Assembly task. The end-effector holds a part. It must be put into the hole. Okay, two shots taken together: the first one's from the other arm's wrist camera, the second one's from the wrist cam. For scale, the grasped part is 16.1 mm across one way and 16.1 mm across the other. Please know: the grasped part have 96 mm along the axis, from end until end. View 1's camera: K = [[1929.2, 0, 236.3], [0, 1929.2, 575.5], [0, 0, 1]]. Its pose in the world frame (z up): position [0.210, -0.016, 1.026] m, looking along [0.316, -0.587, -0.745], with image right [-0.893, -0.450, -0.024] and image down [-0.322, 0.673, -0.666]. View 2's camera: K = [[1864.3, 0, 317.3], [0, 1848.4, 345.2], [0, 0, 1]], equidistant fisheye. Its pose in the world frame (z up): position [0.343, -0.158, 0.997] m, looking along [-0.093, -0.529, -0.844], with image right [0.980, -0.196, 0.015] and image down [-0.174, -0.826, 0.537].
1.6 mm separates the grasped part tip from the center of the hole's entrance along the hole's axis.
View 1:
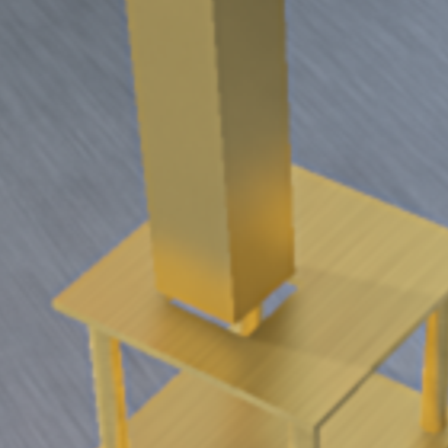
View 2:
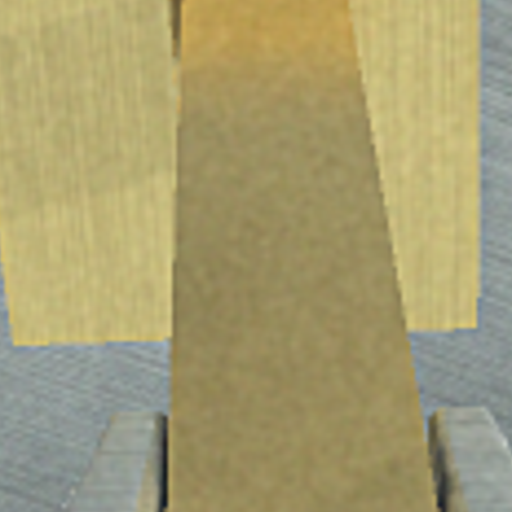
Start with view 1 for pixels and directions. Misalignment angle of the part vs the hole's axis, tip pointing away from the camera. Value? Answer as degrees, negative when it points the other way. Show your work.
If it were straight, the part would be seen about 50° from end-on
It's seen about 52° from end-on
Its back end leans 52 - 50 = 2° away from the camera, so its tip points toward the camera
Final answer: -2
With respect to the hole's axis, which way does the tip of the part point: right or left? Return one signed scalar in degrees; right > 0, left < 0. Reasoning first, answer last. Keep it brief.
Tip at (225,281)
30 mm back along its center line: (214,124)
If it were straight, that would be at (220,126)
The difference has a component of 5.7 px left
At about 6.63 px/mm, that's 5.7 / 6.63 = 0.9 mm
Its back end leans asin(0.9 / 30) = 2° that way, so its tip points right
Final answer: 2
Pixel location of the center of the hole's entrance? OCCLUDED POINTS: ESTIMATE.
(234,290)
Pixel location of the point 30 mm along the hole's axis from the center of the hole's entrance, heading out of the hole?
(229,136)
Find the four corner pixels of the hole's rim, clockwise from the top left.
(163,299), (223,246), (304,282), (245,337)
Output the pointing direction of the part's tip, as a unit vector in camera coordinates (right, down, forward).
[0.05, 0.68, 0.73]
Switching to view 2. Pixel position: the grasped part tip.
(265,62)
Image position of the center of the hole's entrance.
(254,61)
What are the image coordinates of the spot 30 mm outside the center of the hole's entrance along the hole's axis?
(249,197)
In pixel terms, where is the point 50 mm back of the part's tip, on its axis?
(283,320)
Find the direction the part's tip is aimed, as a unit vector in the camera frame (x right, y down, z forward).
[-0.05, -0.54, 0.84]
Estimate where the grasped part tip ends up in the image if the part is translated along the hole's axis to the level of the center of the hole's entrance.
(265,55)
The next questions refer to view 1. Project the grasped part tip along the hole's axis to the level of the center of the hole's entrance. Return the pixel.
(226,289)
